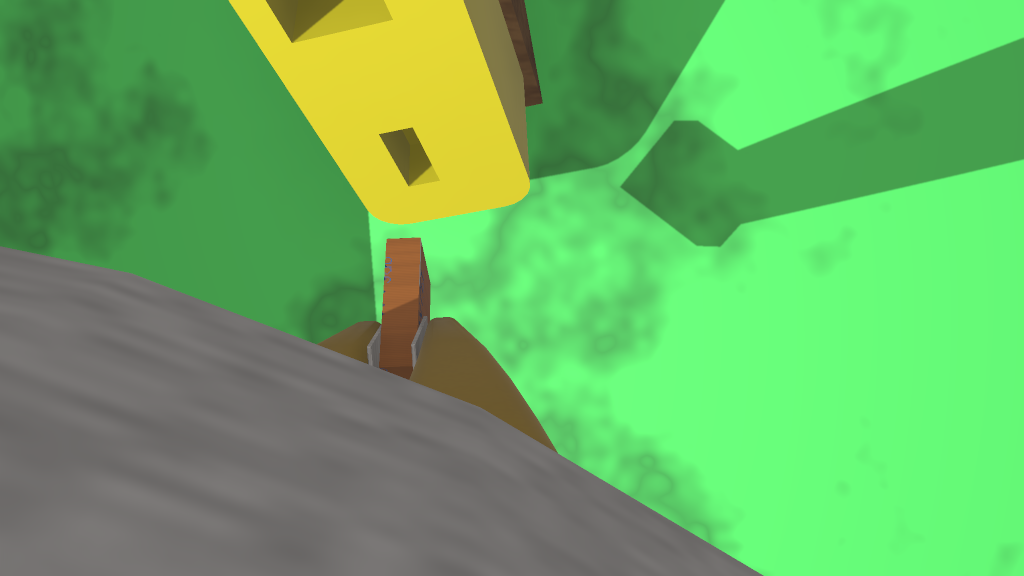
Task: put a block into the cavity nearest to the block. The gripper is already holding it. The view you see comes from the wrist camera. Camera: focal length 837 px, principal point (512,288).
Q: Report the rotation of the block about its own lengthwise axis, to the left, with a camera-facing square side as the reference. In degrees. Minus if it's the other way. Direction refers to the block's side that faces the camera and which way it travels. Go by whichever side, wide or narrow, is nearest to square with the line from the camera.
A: 9
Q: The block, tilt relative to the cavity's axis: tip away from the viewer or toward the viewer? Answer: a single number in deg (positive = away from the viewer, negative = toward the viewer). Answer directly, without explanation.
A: 0
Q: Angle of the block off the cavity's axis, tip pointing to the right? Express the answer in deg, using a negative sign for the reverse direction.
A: 0
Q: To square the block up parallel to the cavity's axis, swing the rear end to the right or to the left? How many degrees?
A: 0°
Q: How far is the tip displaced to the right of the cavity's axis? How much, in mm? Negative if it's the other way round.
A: 0.5
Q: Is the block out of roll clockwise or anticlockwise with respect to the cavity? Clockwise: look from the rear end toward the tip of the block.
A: Clockwise
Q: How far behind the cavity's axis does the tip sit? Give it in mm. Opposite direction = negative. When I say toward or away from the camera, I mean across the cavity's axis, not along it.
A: 1.0
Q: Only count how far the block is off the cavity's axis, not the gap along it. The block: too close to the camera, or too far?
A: Too far
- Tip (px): (409,262)
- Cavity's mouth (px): (410,158)
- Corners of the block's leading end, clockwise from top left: (386,238), (420,237), (430,283), (399,285)
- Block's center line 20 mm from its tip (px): (405,362)
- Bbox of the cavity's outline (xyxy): [378, 127, 440, 186]
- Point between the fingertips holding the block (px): (408,345)
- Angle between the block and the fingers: 48°
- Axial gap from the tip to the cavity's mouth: 23.3 mm
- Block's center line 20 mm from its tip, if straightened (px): (406,362)
